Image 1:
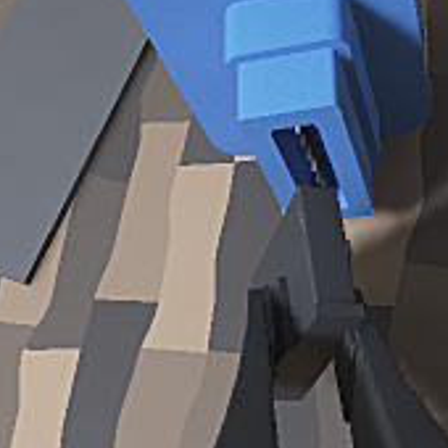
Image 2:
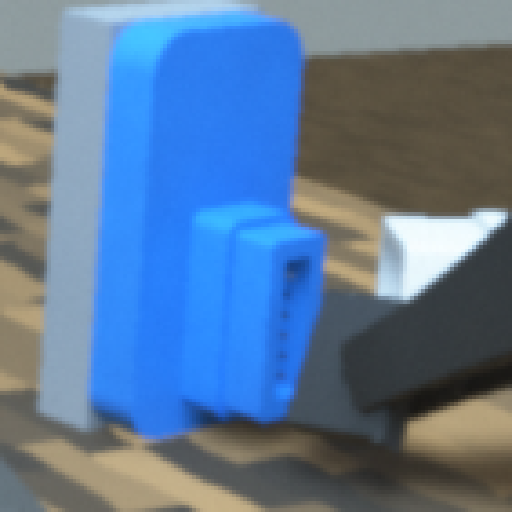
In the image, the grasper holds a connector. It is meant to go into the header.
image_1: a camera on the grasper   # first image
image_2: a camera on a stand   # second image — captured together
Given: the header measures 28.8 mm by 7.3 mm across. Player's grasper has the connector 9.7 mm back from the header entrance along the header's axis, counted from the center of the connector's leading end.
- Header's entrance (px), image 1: (311, 172)
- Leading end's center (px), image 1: (291, 236)
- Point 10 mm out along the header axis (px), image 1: (313, 226)
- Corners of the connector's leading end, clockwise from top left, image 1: (297, 184), (338, 187), (286, 280), (250, 278)
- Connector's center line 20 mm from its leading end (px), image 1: (306, 343)
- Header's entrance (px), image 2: (293, 328)
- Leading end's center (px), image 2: (312, 360)
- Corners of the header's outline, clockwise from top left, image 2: (286, 260), (311, 256), (299, 394), (274, 400)
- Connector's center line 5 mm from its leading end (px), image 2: (333, 363)
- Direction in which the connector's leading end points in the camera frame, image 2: [-0.76, -0.11, 0.65]
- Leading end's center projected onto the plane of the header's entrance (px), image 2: (276, 347)
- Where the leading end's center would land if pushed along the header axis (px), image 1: (290, 185)

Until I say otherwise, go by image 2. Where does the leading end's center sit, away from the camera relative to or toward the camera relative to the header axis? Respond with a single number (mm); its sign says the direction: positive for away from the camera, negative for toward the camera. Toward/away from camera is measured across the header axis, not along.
-3.0

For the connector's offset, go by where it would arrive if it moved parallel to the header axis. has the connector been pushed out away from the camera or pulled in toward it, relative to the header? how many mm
pulled in toward the camera, 3.0 mm

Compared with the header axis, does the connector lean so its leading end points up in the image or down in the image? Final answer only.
Down

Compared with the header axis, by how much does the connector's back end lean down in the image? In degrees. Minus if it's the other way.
-8

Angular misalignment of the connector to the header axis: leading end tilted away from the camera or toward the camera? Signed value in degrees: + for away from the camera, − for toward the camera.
-4

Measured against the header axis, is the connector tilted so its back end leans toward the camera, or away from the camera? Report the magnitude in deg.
Away, 4°

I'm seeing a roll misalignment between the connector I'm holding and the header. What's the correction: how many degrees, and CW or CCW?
31° CCW

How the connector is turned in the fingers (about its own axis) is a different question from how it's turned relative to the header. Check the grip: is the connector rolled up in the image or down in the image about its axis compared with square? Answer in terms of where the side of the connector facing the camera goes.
Up

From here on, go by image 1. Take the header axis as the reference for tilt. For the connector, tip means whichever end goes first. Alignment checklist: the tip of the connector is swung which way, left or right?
left

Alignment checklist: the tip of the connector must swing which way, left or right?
right
